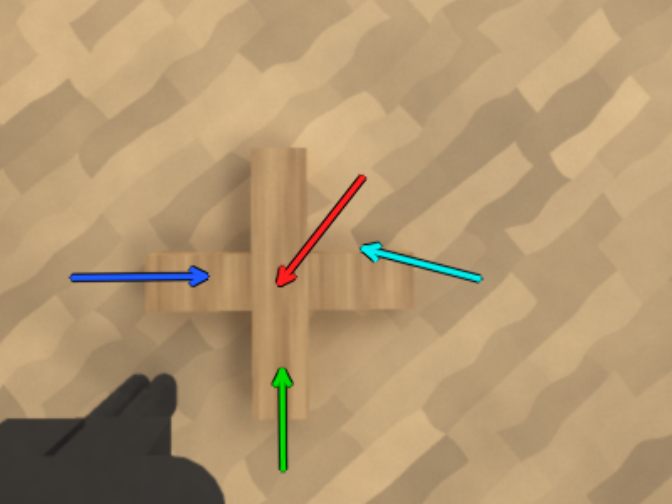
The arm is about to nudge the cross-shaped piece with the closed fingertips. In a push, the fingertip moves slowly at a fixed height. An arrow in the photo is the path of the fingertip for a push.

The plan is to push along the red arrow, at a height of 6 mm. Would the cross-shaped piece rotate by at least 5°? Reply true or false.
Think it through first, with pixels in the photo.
The push goes from [362, 177] to [279, 283].
In the photo, it goes mostly down.
The center of mass is at [280, 279].
The push's line passes through the center of mass.
Pushing down, through the center of mass, slides it with almost no turn.
Answer: false
